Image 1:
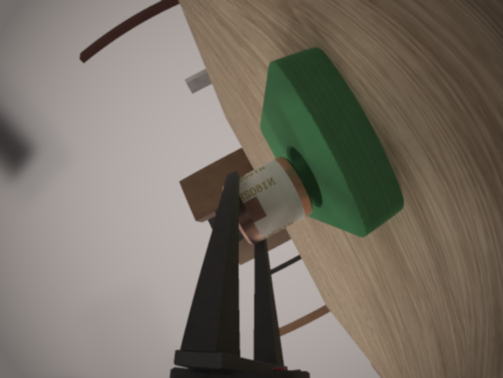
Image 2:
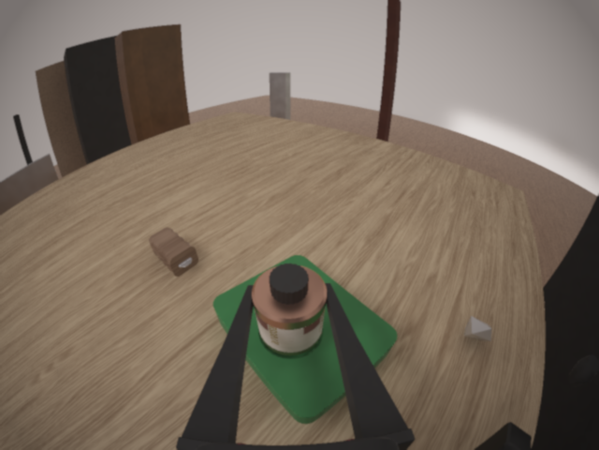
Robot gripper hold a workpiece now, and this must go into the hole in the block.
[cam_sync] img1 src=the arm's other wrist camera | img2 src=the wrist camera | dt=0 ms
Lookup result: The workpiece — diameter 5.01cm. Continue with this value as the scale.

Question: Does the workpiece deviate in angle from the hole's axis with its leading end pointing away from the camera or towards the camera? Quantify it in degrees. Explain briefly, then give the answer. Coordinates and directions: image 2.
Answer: Leading end at x=290, y=329
50 mm back along its center line: x=289, y=291
If it were straight, that would be at x=289, y=291
The difference has a component of 0.4 px towards the camera
At about 1.16 px/mm, that's 0.4 / 1.16 = 0.3 mm
Its rear end leans asin(0.3 / 50) = 0° that way
Answer: 0 degrees
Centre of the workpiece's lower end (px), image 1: x=296, y=184
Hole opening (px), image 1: x=303, y=177
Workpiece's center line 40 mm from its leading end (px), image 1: x=251, y=208
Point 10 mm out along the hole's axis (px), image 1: x=292, y=182
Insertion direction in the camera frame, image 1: [0.89, -0.46, 0.01]
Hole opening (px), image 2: x=290, y=330
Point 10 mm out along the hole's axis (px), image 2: x=290, y=324
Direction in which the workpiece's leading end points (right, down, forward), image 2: [-0.01, 0.80, 0.60]
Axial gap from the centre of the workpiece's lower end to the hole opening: 8.1 mm
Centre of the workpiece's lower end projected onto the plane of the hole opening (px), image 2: x=290, y=333
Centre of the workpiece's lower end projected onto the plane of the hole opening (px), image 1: x=305, y=179
